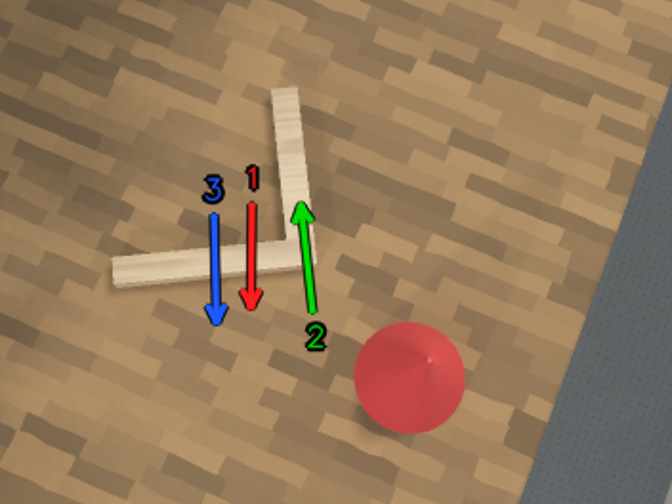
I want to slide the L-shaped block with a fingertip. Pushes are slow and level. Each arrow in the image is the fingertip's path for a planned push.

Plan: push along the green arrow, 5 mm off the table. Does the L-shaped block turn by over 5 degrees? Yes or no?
Yes
